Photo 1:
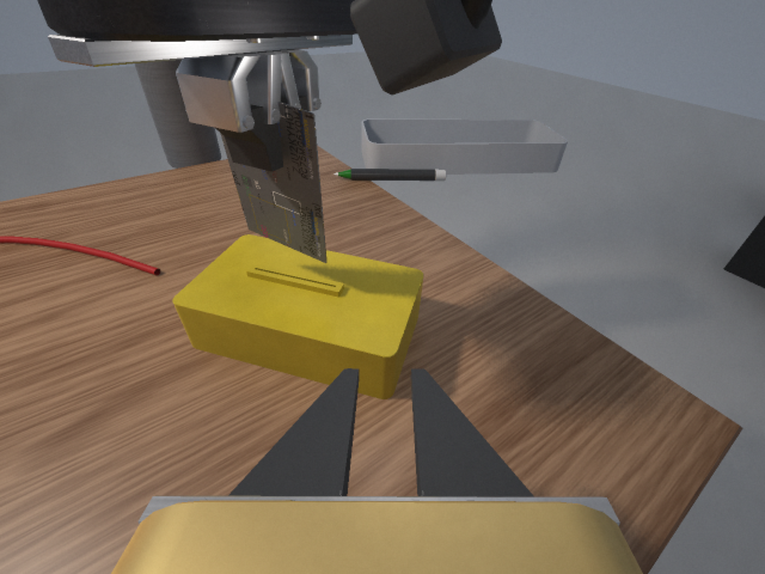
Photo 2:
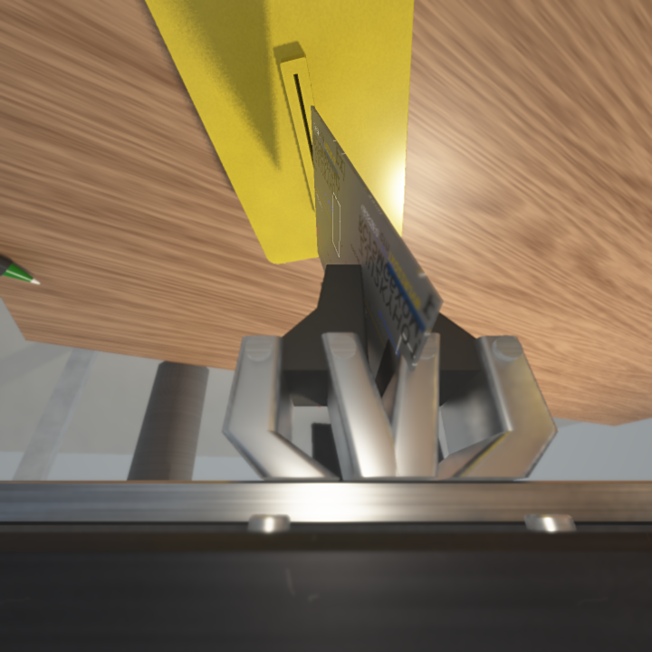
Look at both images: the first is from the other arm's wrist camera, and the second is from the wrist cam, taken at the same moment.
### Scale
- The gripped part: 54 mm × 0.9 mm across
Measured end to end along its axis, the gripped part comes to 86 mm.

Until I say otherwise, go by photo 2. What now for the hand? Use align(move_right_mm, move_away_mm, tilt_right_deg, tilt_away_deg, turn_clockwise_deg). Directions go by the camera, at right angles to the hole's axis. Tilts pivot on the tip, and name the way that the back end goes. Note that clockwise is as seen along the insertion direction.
align(-0.3, -1.9, -9, 6, -10)
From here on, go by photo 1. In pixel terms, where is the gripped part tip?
[286, 245]
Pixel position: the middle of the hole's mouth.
[294, 277]
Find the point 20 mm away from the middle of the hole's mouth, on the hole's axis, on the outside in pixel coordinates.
[290, 250]
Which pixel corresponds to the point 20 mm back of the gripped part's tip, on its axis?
[281, 219]
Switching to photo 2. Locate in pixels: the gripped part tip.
[315, 192]
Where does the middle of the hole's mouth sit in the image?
[312, 155]
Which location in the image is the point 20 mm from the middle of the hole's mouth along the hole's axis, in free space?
[314, 183]
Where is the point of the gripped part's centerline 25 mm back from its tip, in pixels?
[330, 228]
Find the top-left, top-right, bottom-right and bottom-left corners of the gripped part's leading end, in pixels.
[310, 110], [313, 110], [319, 248], [317, 249]
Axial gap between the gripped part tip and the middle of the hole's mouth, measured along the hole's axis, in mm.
22.8 mm
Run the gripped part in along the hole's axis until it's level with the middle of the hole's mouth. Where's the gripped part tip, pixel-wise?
[313, 160]
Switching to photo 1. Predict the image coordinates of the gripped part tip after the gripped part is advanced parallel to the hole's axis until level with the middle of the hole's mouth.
[291, 276]
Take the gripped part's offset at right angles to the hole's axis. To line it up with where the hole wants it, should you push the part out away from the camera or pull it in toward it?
Pull in
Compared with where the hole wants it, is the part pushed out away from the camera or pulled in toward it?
Pushed out
